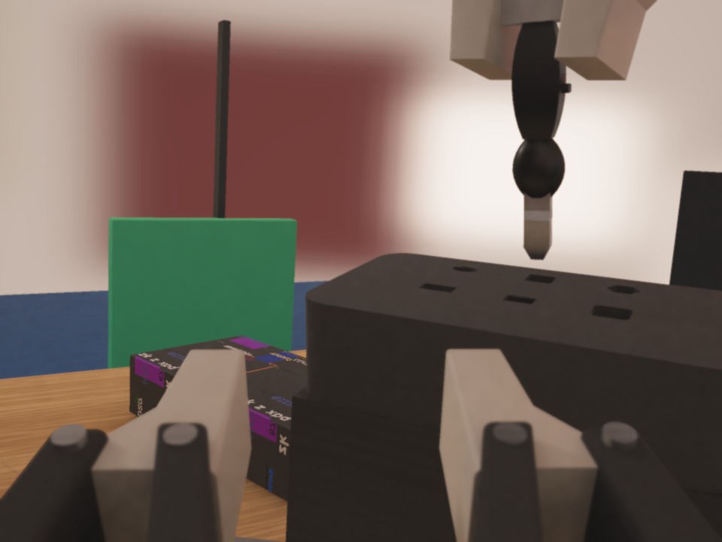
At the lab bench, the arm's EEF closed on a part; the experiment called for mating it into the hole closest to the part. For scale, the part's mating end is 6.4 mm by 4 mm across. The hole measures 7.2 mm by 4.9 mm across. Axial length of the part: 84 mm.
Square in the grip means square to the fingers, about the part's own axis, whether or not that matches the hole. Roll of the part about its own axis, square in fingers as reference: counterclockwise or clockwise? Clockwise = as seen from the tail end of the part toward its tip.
Counterclockwise

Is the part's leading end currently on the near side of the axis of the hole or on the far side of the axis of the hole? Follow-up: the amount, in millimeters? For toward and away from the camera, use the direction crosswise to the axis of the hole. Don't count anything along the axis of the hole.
Near side, 0.6 mm

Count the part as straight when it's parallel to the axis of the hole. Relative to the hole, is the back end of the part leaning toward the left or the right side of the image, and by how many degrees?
Toward the left side, 3 degrees

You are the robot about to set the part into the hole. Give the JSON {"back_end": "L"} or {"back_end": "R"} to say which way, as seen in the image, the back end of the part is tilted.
{"back_end": "L"}
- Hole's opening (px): (519,299)
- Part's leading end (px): (537,259)
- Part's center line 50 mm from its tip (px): (539,52)
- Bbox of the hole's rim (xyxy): [503, 295, 536, 303]
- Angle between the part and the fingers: 14°
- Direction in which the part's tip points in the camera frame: [0.05, 0.97, 0.23]
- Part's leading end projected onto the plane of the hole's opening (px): (534,301)
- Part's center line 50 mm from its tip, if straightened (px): (552,51)
